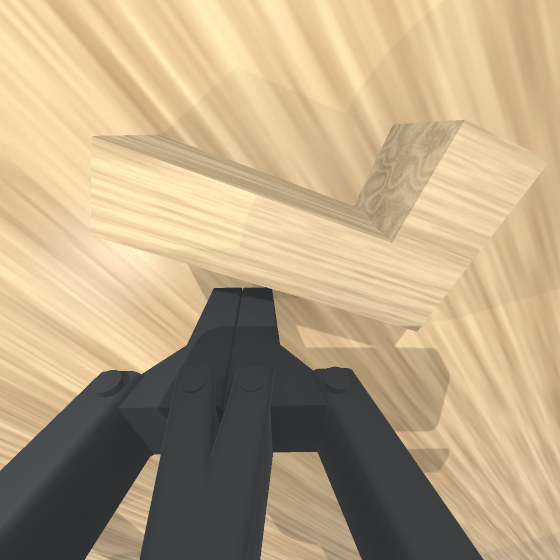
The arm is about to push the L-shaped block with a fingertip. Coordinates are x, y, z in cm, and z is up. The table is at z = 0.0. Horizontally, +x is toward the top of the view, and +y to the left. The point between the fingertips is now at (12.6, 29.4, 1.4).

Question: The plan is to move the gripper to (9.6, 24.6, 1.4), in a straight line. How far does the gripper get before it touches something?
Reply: All the way
